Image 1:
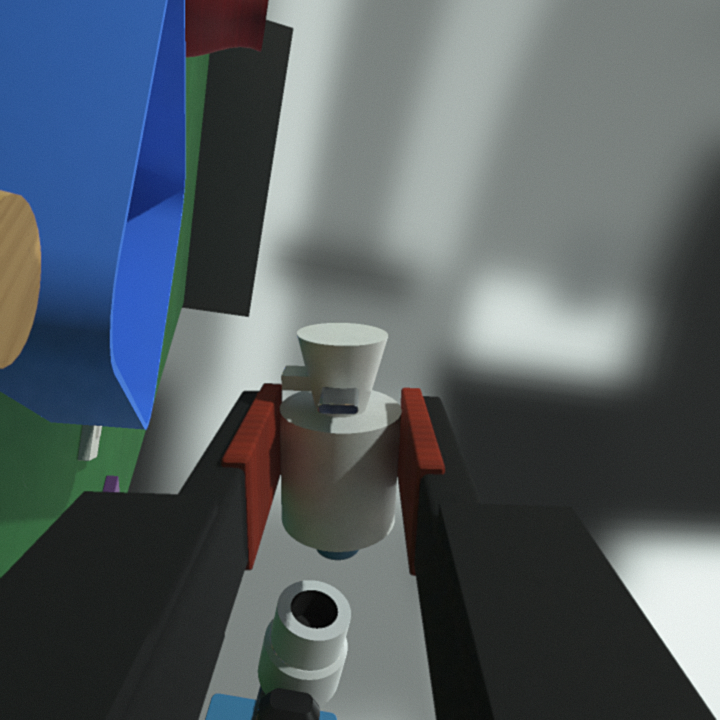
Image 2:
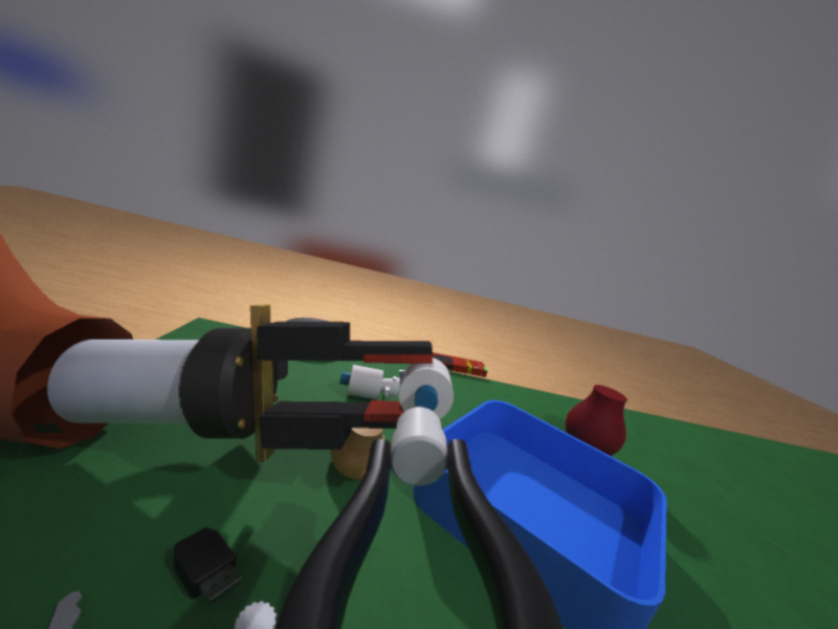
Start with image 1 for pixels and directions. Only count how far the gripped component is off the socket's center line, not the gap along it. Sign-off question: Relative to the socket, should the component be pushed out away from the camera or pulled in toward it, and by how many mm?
In toward the camera, 4 mm
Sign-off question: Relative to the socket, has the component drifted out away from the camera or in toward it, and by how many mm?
Out away from the camera, 4 mm
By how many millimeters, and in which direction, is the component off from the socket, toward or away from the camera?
4 mm away from the camera
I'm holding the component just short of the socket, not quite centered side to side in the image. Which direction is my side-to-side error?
Rightward.
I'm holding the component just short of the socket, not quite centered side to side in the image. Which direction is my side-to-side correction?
Leftward.
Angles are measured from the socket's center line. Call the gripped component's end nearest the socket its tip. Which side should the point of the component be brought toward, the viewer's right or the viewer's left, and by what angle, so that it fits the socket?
The viewer's left, 11°
